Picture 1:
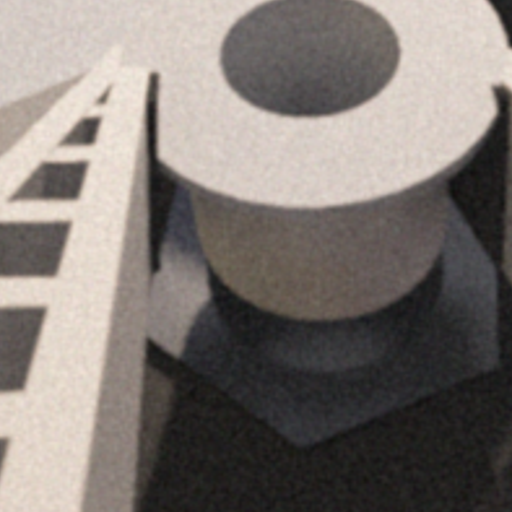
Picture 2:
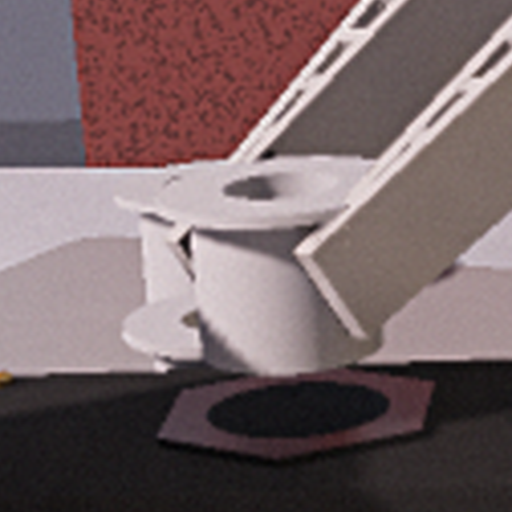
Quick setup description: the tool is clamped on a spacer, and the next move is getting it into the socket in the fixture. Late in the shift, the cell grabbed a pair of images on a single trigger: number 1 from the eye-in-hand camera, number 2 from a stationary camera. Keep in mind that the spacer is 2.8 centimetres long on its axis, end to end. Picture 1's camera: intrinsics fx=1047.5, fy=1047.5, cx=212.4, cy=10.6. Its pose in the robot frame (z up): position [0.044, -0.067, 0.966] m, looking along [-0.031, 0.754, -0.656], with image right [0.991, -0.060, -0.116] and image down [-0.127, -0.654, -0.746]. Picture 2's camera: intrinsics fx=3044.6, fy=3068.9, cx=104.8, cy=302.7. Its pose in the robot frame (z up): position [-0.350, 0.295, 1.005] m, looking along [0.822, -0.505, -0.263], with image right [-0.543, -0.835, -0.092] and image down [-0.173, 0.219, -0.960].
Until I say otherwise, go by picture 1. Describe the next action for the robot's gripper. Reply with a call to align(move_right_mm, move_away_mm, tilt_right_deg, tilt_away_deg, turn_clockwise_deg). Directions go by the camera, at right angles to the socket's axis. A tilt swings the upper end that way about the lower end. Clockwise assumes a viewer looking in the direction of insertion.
align(-0.1, 0.0, 0, 0, 0)
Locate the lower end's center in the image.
(320, 210)
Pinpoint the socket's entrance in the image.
(323, 261)
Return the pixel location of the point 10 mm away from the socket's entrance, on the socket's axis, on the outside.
(319, 214)
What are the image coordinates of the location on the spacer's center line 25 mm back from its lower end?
(310, 68)
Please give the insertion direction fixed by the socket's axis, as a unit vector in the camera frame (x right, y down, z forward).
[0.12, 0.75, 0.66]
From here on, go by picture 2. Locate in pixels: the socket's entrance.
(297, 409)
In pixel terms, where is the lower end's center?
(292, 347)
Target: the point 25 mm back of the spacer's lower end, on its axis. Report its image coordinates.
(280, 201)
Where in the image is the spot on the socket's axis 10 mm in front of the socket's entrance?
(293, 351)
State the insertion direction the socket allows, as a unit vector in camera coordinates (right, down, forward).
[0.09, 0.96, 0.26]
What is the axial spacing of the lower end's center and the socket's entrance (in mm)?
10.7 mm
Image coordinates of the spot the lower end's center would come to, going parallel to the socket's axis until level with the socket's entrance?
(297, 409)
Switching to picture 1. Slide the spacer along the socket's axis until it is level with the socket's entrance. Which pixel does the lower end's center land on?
(324, 261)
